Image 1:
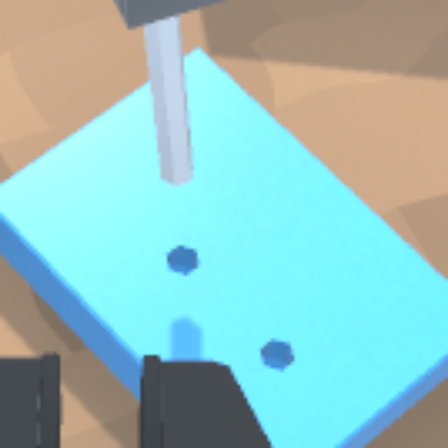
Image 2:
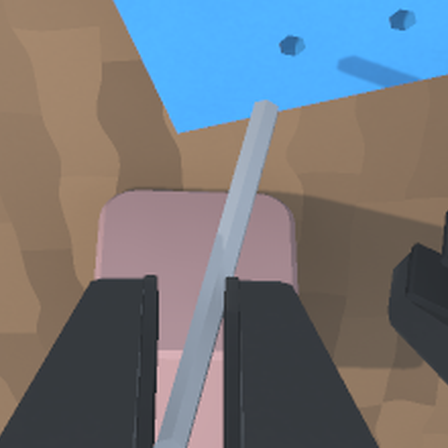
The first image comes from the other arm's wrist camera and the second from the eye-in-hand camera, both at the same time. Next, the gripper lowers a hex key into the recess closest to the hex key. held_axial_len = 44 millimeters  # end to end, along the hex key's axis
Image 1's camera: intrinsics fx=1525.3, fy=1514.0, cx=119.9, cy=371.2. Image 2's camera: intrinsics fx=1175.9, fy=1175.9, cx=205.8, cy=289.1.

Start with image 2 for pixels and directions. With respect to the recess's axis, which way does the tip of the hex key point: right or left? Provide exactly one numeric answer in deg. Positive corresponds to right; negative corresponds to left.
13
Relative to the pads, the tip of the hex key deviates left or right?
Right
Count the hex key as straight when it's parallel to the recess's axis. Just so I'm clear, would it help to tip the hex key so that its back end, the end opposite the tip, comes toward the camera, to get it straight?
Yes
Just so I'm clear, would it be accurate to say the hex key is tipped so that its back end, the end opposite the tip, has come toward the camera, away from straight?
No
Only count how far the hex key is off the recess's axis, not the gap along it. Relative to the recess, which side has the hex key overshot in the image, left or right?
Left
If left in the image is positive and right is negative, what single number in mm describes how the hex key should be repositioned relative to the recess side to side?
-3.1 mm
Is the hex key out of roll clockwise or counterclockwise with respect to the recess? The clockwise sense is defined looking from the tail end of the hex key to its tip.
Clockwise
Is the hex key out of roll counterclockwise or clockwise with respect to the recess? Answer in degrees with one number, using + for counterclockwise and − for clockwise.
-19
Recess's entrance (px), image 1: x=182, y=260
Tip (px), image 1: x=177, y=175
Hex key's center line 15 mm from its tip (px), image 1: x=163, y=44
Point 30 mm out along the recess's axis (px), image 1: x=213, y=62
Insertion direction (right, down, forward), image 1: [-0.04, 0.42, 0.91]
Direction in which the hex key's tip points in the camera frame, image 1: [0.10, 0.58, 0.81]
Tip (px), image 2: x=266, y=107
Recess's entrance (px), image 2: x=292, y=45
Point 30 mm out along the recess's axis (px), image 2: x=302, y=255
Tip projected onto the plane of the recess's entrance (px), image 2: x=264, y=45
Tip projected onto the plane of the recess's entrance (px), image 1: x=169, y=232
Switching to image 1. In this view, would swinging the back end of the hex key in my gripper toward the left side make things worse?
Yes
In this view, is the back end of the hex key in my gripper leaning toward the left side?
Yes
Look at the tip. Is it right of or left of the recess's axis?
Left
